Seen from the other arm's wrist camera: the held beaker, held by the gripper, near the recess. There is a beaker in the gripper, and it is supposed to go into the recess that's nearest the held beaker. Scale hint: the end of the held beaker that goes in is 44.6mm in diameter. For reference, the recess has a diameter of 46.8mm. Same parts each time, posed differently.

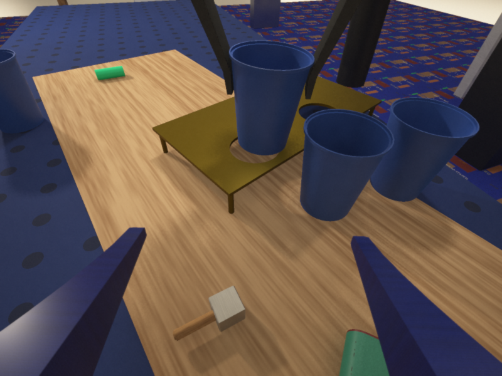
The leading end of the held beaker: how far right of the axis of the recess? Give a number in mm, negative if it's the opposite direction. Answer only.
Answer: 6.7
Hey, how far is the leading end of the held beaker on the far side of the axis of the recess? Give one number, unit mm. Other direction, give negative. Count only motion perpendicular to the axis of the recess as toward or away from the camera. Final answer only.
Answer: 2.7
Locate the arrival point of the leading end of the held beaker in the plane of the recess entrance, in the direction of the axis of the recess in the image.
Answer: (261, 145)
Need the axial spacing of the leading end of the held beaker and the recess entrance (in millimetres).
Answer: 6.1

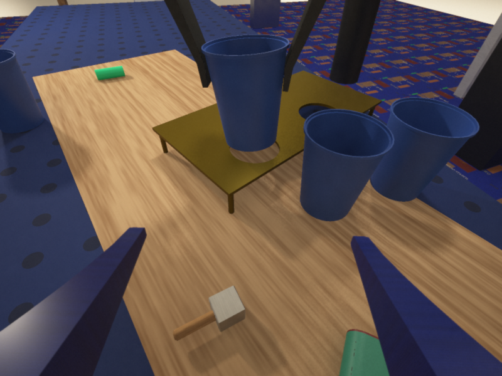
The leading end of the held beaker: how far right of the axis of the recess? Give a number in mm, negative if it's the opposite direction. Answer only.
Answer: -3.4
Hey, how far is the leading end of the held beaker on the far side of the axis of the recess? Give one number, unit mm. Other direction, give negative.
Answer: -3.8
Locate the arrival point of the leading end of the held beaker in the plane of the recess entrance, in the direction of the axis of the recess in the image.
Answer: (250, 149)
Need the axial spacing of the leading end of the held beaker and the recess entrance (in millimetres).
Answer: 12.8

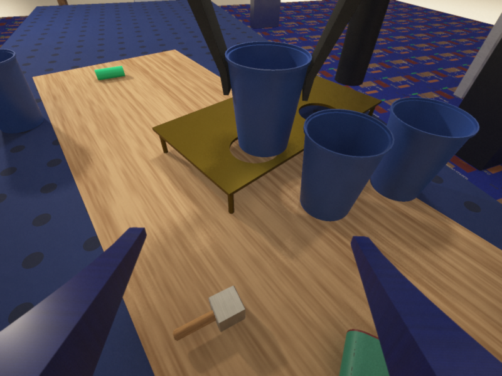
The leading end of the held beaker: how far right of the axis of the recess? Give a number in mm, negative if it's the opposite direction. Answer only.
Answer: 7.5
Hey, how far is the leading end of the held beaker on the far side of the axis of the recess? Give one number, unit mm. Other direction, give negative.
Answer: -0.9
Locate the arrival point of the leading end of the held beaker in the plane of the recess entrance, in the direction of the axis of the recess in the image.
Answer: (262, 148)
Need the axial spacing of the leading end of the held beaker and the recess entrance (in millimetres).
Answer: 6.6

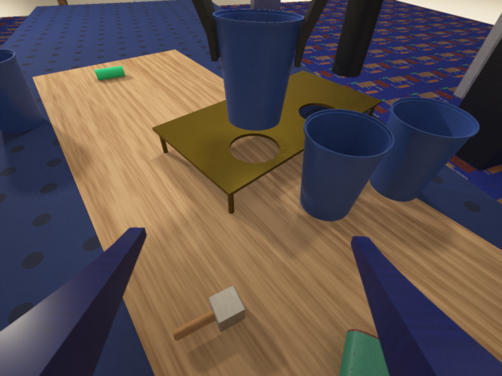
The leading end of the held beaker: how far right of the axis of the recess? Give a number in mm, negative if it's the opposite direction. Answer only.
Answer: -1.3
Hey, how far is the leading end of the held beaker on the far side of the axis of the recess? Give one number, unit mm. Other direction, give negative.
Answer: 2.8
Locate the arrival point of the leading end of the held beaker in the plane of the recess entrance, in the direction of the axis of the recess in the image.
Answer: (253, 145)
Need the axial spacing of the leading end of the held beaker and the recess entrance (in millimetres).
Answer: 28.6

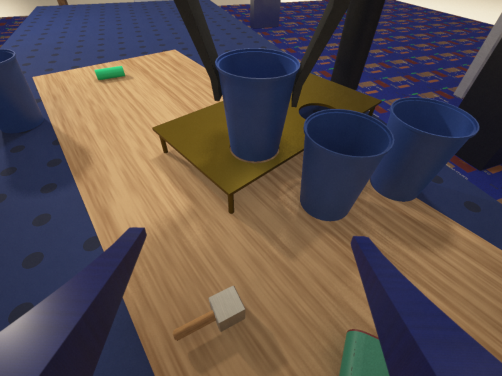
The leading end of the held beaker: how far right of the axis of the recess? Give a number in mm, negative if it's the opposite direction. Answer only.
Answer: 0.0
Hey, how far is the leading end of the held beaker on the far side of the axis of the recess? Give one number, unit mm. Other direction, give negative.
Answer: 0.0
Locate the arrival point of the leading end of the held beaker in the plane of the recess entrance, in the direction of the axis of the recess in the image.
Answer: (254, 147)
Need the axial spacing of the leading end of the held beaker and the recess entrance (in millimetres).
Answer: 0.9

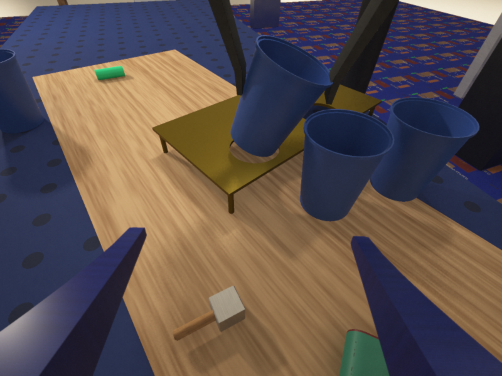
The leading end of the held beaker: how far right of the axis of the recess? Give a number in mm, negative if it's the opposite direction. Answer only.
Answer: -0.8
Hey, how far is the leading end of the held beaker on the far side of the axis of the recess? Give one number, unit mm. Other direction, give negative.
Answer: -2.5
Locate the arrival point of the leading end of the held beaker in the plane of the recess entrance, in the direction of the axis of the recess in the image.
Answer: (253, 148)
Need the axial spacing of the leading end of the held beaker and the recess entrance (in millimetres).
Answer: 10.8

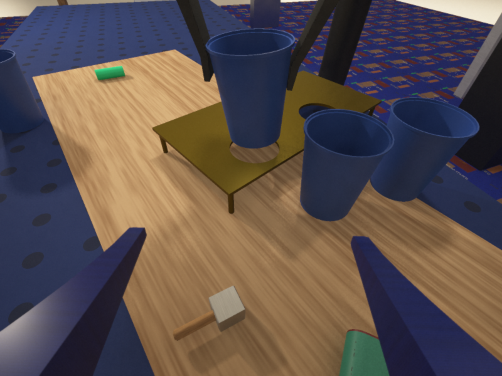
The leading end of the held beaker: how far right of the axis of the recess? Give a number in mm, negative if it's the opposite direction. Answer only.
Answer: 0.0
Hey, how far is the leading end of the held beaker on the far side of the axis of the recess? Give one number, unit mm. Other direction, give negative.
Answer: -0.4
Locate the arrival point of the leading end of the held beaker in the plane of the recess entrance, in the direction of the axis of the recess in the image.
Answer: (254, 147)
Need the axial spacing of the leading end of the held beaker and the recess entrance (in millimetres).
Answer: 15.1

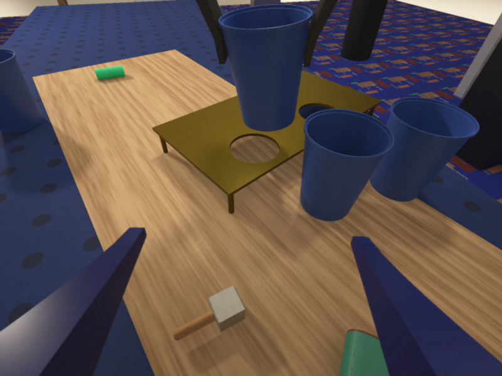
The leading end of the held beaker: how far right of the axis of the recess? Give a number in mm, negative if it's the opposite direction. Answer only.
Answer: 11.1
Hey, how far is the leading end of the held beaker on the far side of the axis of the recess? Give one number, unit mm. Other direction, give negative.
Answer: 3.8
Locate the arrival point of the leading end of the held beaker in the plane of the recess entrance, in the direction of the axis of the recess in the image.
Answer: (266, 145)
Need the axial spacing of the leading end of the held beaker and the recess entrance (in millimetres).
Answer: 29.9
